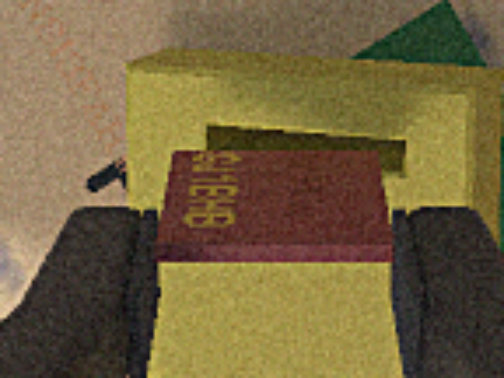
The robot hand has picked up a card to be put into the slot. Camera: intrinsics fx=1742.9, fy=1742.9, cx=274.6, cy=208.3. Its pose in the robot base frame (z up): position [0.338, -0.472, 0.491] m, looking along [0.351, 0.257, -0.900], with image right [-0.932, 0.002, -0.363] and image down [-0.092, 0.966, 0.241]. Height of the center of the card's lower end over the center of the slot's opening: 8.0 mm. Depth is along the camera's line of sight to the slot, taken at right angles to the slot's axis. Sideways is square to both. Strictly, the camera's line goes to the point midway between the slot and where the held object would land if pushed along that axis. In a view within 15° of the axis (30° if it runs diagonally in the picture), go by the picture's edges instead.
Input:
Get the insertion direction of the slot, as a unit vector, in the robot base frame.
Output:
[0.00, 0.00, -1.00]
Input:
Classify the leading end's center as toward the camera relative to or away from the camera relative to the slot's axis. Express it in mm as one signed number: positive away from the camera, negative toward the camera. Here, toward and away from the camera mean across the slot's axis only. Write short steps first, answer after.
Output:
Leading end at [275, 157], slot at [302, 148]
Gap along the axis ≈ 8.0 mm
Pushed straight in, it lands at [298, 144]
Its miss has a component of 0.5 px away from the camera
Scale that way ≈ 7.49 px/mm
Offset = 0.5 / 7.49 = 0.1 mm
Final answer: 0.1
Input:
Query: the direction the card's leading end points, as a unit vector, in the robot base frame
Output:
[0.36, -0.07, -0.93]
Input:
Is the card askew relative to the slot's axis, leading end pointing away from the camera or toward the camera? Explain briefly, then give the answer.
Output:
Leading end at [275, 157]
30 mm back along its center line: [275, 246]
If it were straight, that would be at [168, 220]
The difference has a component of 68.7 px toward the camera
At about 8.68 px/mm, that's 68.7 / 8.68 = 7.9 mm
Its back end leans asin(7.9 / 30) = 15° that way, so its leading end points away from the camera
Final answer: away
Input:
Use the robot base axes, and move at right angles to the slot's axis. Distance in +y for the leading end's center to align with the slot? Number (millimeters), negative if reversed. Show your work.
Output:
Move down in the image ≈ 0.7 mm, along [-0.55, 0.84, 0.00]
Move away from the camera ≈ -0.1 mm, along [0.84, 0.55, 0.00]
y: 0.7 × 0.84 + -0.1 × 0.55 = 0.5 mm
Final answer: 0.5
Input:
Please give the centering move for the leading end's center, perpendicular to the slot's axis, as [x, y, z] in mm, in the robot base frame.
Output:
[-0.4, 0.6, 0.0]
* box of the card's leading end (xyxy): [173, 149, 377, 166]
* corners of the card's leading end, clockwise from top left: [173, 149], [377, 149], [376, 166], [173, 166]
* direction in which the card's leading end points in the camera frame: [0.00, -0.33, 0.95]
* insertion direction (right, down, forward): [0.36, -0.24, 0.90]
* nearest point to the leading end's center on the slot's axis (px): [278, 162]
